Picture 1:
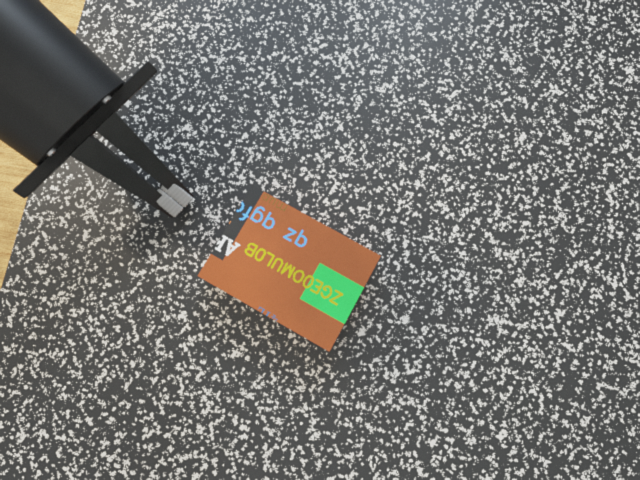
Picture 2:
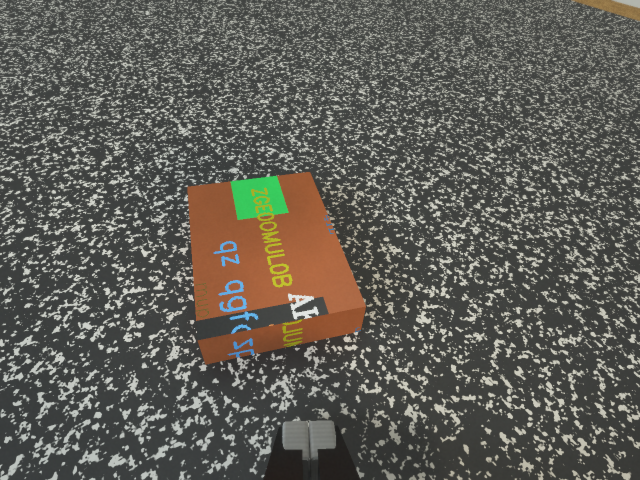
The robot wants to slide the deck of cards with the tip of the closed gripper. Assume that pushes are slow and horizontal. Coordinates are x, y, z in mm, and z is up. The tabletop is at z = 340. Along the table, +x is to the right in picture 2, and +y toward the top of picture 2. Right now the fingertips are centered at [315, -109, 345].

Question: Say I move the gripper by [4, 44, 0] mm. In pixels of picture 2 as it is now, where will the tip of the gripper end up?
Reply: [319, 312]

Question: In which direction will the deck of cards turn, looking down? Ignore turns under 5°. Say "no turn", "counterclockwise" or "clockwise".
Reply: counterclockwise
